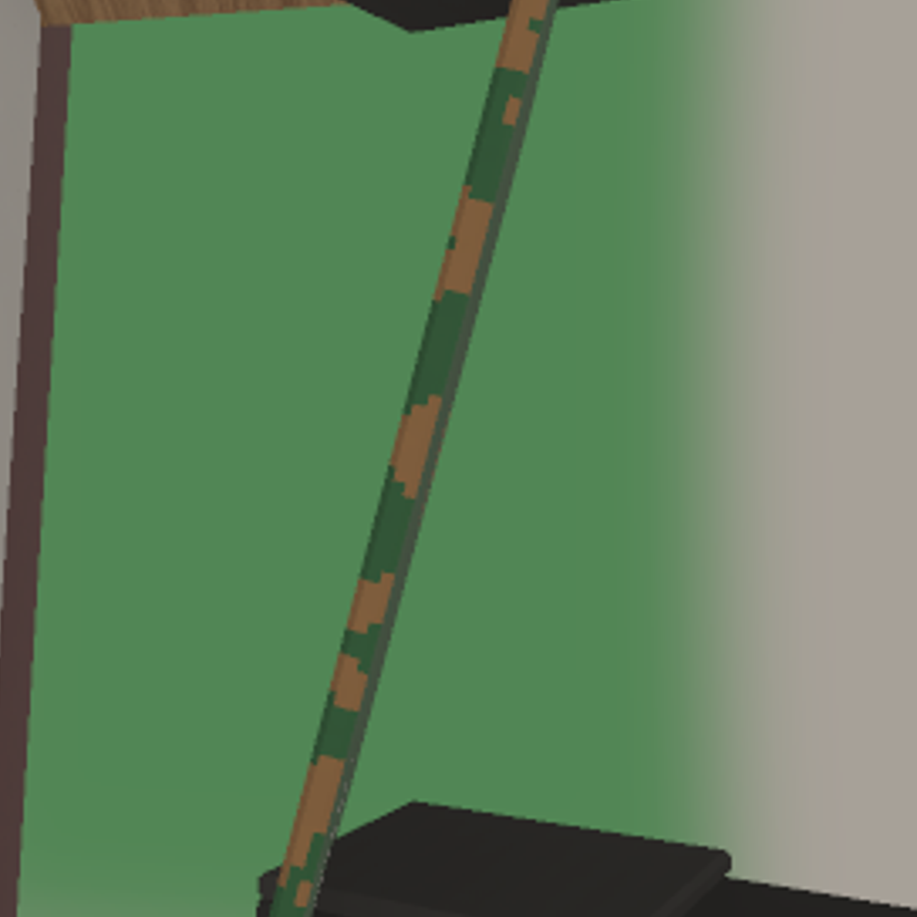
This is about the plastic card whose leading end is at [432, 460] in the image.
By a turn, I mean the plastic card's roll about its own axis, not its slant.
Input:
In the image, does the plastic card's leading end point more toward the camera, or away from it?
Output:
away

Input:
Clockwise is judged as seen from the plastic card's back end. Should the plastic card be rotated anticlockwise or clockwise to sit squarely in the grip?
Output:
anticlockwise
